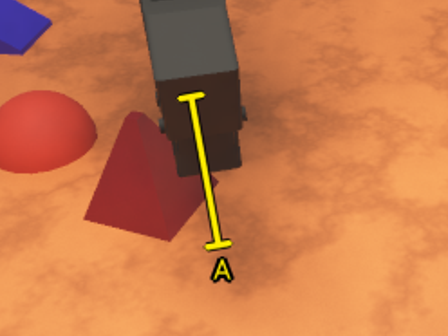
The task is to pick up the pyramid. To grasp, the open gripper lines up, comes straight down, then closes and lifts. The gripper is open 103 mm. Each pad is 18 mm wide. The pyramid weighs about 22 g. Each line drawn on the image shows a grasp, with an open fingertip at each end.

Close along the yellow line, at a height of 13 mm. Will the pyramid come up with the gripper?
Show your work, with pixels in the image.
Open fingertips: [191, 96] and [218, 245]
Way in: clear.
The fingers overlap it by 10 mm from their tips.
They meet a corner or a slope.
That's too steep for friction to hold.
Answer: No.
